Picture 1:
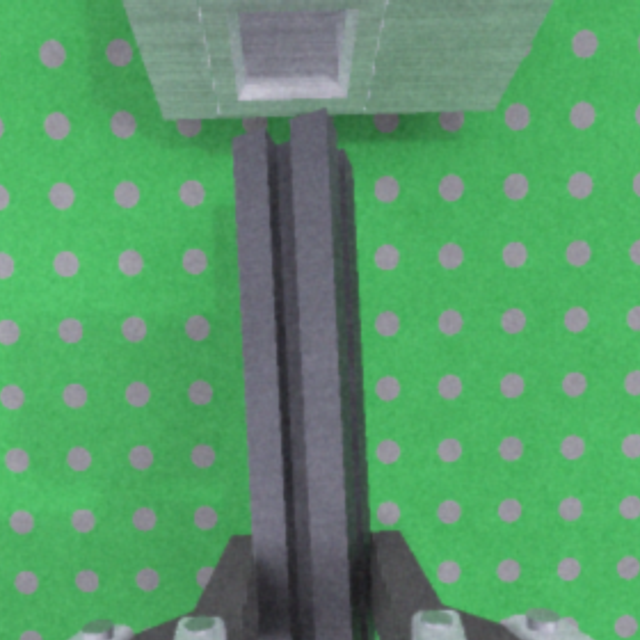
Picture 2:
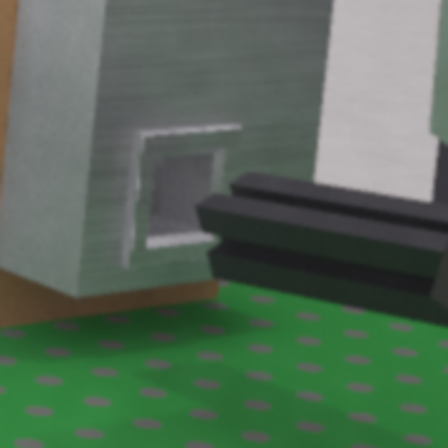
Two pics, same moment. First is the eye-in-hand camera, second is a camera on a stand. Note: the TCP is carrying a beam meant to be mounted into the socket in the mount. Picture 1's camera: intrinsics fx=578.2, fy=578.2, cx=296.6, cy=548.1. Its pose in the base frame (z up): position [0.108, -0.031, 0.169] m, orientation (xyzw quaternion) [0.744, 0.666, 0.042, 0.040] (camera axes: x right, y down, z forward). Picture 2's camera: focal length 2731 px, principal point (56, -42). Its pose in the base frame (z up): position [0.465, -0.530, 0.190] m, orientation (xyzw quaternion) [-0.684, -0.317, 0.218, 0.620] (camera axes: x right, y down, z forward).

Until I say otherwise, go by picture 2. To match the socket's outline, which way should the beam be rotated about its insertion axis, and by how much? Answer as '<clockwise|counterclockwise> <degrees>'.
clockwise 21.0

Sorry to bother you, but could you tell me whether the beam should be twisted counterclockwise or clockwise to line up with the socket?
Clockwise

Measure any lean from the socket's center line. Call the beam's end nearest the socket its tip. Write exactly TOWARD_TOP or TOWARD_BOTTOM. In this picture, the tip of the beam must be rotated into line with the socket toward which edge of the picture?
TOWARD_TOP

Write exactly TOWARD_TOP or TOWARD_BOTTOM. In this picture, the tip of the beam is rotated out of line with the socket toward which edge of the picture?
TOWARD_BOTTOM

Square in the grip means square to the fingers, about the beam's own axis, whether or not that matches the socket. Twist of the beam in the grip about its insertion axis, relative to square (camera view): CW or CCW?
CCW

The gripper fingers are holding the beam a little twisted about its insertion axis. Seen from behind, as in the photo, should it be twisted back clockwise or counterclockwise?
Clockwise

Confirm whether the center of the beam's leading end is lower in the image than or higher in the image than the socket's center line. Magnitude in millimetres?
Lower, 3 mm

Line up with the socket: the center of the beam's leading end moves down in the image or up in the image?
Up

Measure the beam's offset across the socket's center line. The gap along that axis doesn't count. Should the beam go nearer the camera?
Yes
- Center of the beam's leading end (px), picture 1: (295, 154)
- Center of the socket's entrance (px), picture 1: (292, 59)
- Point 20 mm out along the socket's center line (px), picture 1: (295, 164)
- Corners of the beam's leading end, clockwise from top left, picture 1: (231, 138), (325, 107), (353, 168), (270, 192)
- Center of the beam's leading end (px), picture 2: (230, 224)
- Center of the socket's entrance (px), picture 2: (186, 197)
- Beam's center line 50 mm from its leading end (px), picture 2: (383, 253)
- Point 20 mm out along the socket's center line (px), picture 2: (242, 215)
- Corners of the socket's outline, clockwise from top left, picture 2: (161, 160), (219, 154), (211, 233), (152, 239)
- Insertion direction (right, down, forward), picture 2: [-0.65, -0.16, 0.74]
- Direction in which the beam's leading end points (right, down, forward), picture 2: [-0.67, -0.06, 0.74]
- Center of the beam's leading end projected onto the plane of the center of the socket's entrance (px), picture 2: (185, 209)
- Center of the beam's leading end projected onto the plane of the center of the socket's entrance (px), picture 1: (292, 70)
